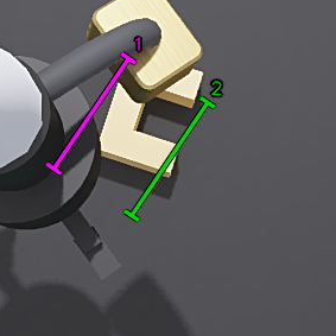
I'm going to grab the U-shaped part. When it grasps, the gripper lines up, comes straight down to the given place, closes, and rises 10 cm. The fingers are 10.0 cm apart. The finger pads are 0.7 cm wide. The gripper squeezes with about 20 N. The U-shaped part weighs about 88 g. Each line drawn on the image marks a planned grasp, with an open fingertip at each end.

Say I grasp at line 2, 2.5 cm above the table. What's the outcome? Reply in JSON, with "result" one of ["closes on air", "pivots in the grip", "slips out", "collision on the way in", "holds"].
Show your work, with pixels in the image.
Open fingertips: (131, 215) and (207, 102)
Way in: clear.
The fingers overlap it by 0.7 cm from their tips.
Width at the pads: 2.2 cm
Once gripped, the pads press on it about 10° from head-on.
Weight: about 88 g
Center of mass: (144, 112), 4.0 cm horizontally from the middle of where it's gripped
The pads can hold that.
Answer: {"result": "holds"}
